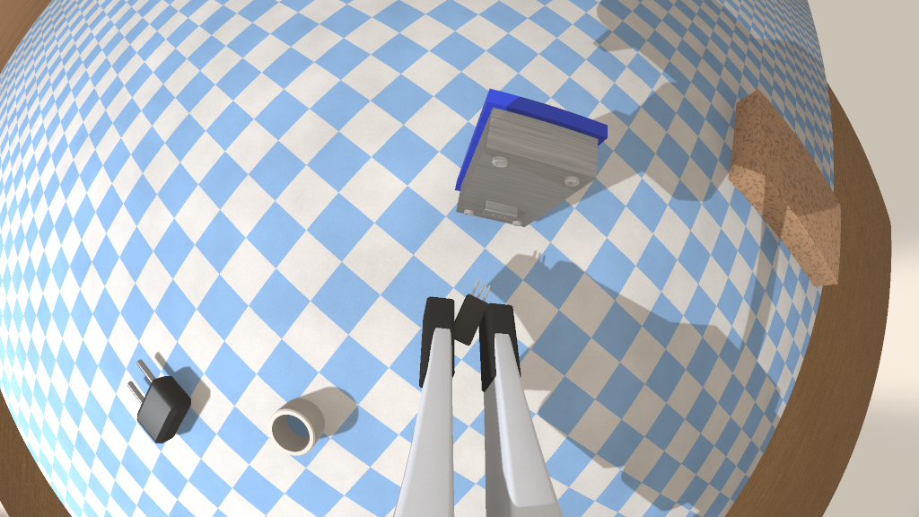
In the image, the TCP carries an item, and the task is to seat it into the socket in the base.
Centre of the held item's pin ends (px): (484, 283)
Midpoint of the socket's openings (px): (498, 215)
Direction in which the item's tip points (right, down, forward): [0.40, -0.85, 0.33]
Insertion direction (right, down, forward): [0.18, -0.97, 0.14]
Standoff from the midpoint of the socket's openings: 28.1 mm
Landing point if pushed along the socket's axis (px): (496, 215)
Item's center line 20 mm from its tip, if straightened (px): (475, 333)
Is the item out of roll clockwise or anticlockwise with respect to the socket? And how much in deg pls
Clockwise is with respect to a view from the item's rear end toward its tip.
Can't tell exactly from this view: probably between 11° clockwise and 19° anticlockwise. I'd look again from closer, or from another side.
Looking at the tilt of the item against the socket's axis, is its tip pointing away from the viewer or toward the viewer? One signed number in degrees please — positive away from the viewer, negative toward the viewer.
13
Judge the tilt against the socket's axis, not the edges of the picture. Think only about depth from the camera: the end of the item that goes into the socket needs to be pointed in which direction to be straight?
Toward the camera
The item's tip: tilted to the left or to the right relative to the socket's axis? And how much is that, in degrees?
Right, 13°
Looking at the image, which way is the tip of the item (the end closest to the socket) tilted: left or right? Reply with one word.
right
